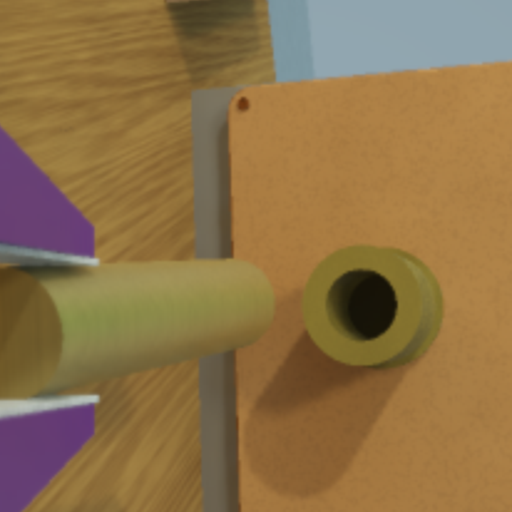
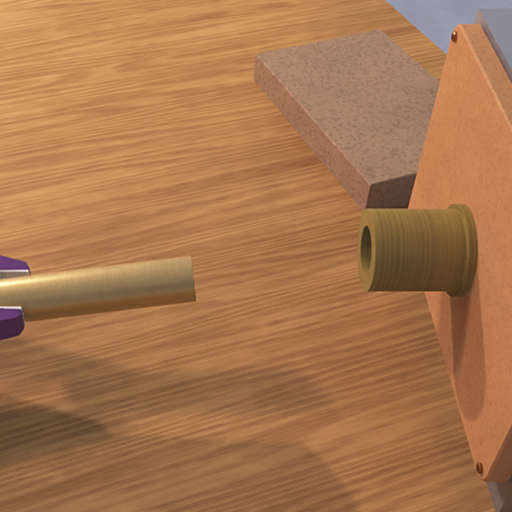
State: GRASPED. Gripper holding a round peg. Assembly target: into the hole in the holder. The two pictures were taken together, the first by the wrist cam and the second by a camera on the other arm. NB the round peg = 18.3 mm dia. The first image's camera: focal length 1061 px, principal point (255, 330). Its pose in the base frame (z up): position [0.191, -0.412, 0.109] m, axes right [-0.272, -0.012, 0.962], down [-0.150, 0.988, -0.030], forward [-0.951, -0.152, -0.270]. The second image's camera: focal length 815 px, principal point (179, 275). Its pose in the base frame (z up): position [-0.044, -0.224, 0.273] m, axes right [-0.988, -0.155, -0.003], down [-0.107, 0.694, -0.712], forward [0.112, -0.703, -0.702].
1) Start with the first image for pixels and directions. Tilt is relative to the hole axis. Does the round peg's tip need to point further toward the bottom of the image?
Yes
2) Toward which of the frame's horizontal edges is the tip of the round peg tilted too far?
Toward the top edge
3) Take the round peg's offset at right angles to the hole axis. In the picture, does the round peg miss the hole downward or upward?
It misses downward in the picture.
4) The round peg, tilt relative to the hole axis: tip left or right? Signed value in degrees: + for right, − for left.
6
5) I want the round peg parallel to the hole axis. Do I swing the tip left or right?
Left
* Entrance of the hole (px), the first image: (361, 305)
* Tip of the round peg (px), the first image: (233, 303)
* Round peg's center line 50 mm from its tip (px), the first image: (114, 320)
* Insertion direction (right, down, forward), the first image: [0.27, 0.00, 0.96]
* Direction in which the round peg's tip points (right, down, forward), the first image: [0.36, -0.08, 0.93]
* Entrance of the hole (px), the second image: (365, 250)
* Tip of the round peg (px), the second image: (193, 278)
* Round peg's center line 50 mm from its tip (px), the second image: (68, 293)
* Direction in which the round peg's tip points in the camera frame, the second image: [0.99, -0.12, -0.02]
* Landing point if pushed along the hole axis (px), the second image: (360, 278)
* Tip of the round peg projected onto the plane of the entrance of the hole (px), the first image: (305, 309)
